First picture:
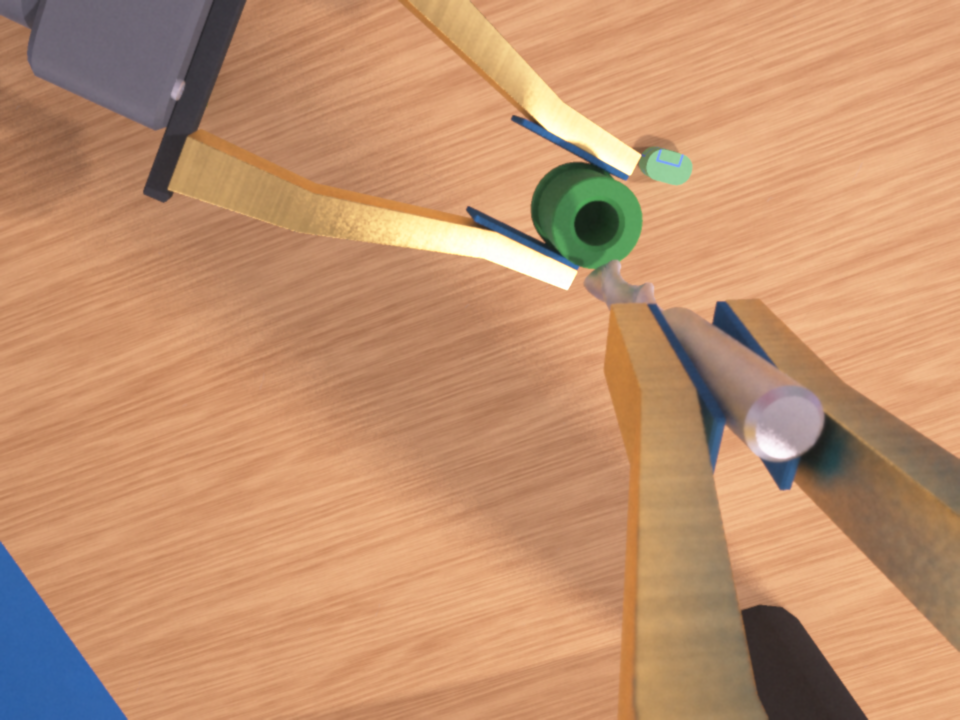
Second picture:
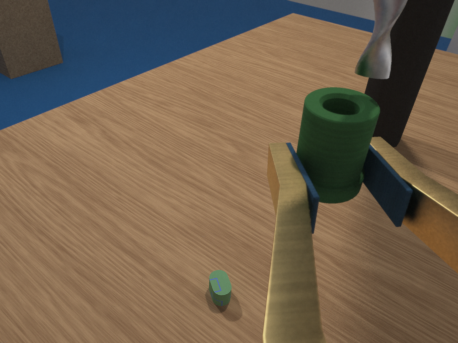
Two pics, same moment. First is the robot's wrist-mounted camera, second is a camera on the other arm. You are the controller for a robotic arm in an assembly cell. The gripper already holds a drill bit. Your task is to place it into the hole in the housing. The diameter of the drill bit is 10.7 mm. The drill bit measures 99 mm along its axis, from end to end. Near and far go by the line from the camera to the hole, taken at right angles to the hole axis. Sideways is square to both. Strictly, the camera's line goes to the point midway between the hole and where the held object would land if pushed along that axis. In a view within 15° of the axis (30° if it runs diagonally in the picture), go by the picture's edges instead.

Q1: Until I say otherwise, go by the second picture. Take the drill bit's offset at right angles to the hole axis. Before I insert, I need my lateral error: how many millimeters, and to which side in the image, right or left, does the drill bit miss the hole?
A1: 6.7 mm, right
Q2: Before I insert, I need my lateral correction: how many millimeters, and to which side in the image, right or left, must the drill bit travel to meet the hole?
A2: 6.7 mm, left
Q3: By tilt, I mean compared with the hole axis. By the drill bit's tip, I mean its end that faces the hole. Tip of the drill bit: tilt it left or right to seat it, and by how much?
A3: Left by 2°
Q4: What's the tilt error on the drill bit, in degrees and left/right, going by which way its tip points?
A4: 2° right
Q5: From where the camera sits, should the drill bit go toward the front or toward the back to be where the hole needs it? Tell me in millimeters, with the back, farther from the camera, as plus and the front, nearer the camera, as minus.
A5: -9.8 mm
